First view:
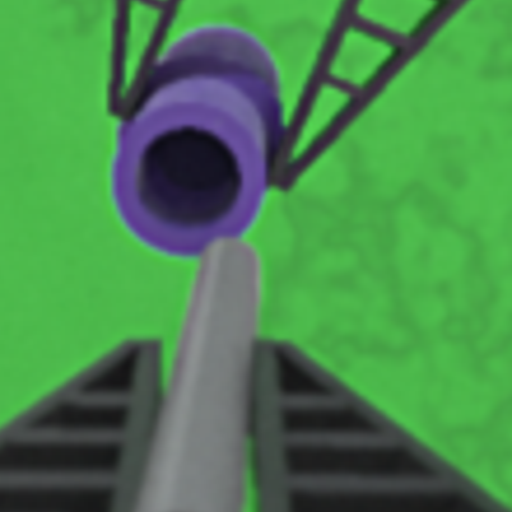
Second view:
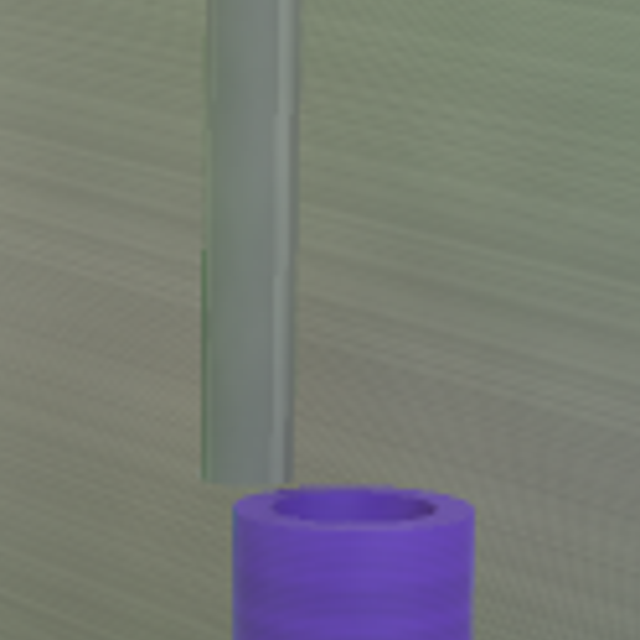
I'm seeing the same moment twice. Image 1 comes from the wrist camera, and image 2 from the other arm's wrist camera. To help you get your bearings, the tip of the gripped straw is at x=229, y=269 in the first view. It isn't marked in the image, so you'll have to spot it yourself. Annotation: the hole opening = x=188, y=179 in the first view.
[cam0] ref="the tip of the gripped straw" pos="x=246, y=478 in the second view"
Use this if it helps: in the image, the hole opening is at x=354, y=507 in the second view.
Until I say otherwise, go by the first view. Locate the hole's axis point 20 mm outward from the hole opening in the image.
x=178, y=210

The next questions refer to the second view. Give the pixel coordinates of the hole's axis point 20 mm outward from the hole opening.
x=358, y=189

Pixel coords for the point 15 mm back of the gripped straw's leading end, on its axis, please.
x=250, y=252

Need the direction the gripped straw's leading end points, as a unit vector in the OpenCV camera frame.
[-0.02, 0.99, 0.12]

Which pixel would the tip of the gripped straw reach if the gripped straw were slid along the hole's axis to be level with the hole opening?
x=246, y=488

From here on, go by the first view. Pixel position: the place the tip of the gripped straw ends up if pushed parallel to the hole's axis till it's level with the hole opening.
x=229, y=268

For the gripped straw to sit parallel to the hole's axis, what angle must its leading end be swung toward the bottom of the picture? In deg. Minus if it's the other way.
0

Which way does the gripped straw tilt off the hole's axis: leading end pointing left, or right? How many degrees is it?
1° right

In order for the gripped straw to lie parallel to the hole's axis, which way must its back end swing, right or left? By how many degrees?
1° right

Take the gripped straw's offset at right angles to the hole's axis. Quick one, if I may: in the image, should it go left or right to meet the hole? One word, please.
left

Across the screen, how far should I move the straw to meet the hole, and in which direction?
4 mm to the left

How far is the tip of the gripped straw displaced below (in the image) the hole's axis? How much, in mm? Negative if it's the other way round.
9

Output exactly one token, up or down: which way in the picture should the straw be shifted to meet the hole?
up

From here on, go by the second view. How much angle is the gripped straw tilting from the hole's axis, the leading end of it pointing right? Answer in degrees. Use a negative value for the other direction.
0

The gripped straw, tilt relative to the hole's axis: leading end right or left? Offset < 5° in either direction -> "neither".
neither

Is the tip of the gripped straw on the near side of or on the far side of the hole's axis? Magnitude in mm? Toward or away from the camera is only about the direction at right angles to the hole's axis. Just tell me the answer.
7 mm to the far side

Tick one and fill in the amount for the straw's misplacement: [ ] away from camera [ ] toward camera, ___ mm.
Away from camera, 7 mm
